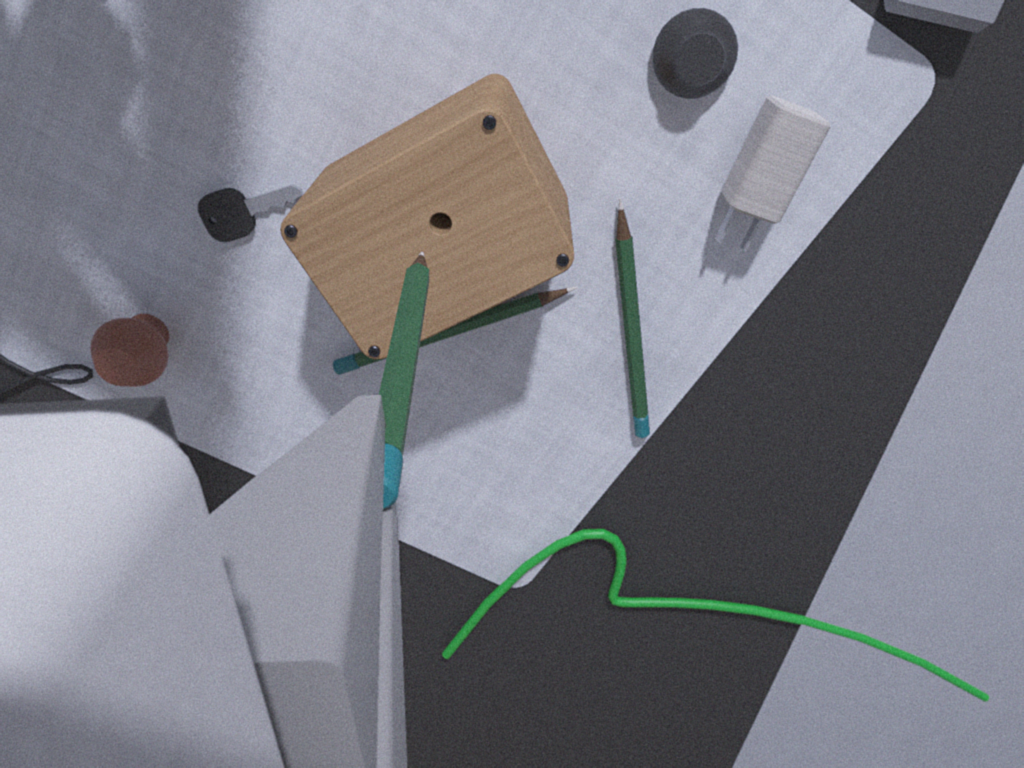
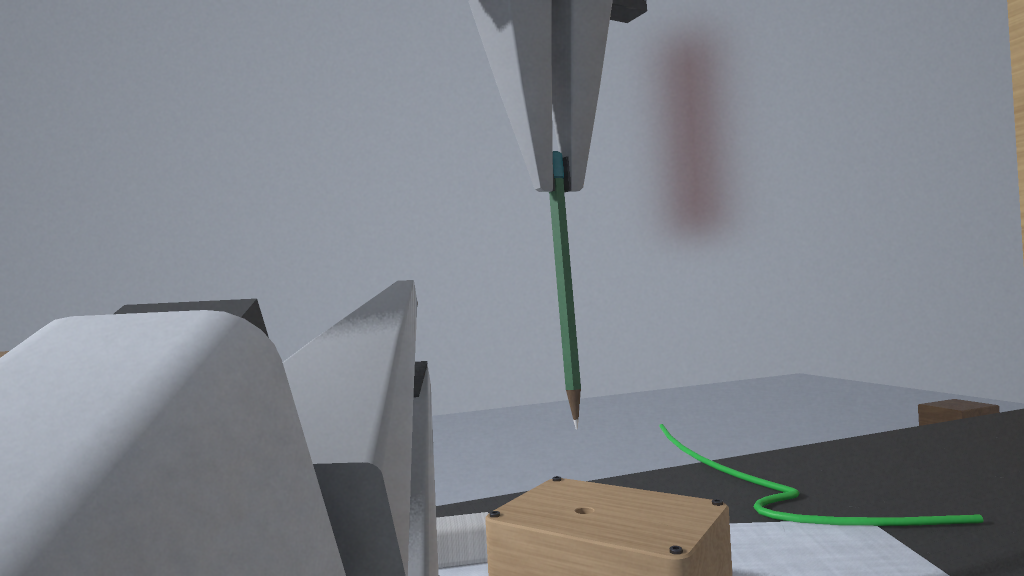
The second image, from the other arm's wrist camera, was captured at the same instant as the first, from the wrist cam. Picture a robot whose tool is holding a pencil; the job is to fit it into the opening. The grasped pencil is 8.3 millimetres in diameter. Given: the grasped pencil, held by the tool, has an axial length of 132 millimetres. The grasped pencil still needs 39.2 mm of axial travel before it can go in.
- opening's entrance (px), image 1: (440, 223)
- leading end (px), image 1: (422, 253)
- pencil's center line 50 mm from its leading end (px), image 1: (410, 316)
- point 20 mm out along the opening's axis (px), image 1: (435, 242)
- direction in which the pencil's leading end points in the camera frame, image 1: [-0.03, -0.50, 0.86]
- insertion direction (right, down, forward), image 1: [0.02, -0.51, 0.86]
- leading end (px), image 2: (576, 429)
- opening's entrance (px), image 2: (584, 510)
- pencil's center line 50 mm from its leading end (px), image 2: (567, 322)
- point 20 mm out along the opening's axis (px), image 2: (582, 468)
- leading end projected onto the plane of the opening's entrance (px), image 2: (581, 513)
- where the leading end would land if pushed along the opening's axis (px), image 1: (434, 215)

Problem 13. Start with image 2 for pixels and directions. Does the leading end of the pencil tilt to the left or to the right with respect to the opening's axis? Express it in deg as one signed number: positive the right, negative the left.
2

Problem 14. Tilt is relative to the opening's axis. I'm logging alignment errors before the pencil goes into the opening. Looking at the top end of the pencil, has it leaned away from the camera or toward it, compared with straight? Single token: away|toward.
away

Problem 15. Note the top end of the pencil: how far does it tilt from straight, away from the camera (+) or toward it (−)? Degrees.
2°

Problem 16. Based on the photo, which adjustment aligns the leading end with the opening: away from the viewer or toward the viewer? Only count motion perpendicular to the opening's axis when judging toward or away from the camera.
away

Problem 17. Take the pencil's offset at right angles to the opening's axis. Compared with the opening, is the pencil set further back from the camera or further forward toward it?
Further forward
